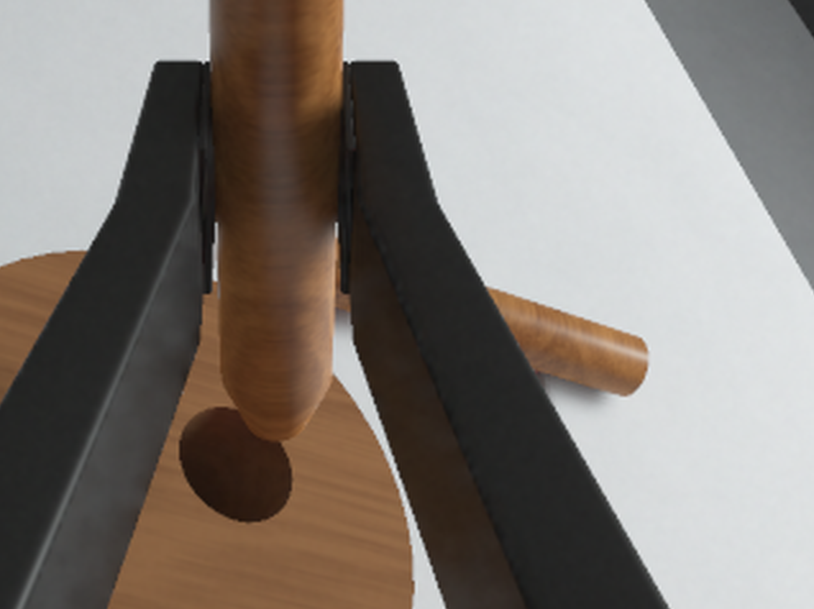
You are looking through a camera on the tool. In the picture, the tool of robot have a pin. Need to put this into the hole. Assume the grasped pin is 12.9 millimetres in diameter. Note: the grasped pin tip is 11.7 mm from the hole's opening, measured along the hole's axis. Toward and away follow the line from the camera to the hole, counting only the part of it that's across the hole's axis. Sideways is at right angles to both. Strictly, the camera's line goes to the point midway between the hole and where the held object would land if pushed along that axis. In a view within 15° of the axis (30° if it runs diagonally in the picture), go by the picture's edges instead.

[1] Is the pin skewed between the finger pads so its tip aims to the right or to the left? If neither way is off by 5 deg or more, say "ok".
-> ok
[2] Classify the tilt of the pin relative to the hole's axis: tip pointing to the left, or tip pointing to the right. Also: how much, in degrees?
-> Right, 26 deg
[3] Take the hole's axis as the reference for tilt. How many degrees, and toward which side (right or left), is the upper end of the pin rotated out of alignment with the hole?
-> 26° to the left
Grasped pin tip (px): x=276, y=416
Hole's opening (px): x=236, y=463
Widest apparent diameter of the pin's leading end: 62 px
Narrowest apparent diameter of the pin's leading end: 48 px
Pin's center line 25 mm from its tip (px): x=276, y=261
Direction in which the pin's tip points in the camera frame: [0.00, 0.81, 0.58]
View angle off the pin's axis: 41 deg
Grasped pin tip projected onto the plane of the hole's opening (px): x=232, y=465
